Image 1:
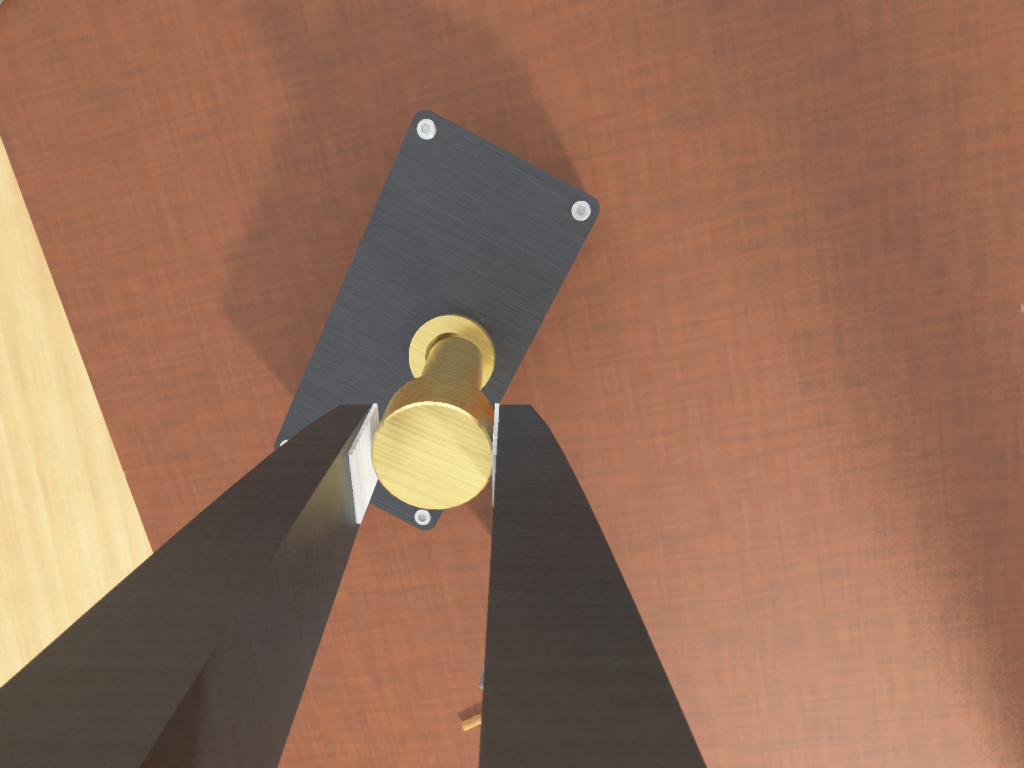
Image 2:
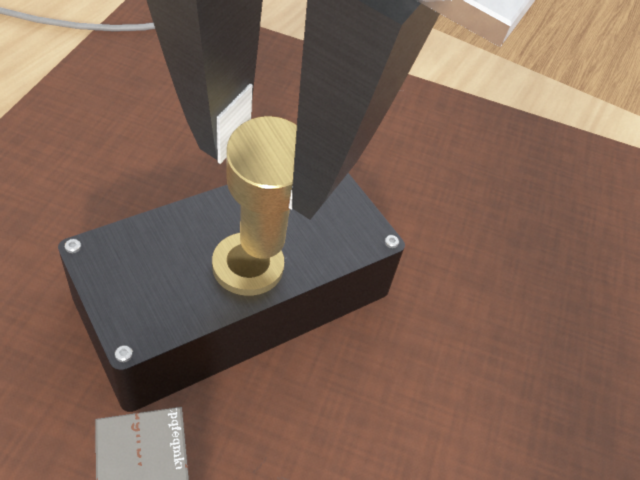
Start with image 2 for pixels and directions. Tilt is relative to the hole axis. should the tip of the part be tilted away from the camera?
no

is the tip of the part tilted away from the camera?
yes

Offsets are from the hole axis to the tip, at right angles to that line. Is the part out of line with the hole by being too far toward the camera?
Yes

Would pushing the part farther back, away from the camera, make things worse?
No

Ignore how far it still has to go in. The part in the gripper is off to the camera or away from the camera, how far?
To the camera, 1 mm.

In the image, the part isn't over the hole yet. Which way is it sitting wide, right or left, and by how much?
Right, 5 mm

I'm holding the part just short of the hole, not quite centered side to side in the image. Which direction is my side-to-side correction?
Leftward.

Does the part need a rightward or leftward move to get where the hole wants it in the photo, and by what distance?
Leftward, 5 mm
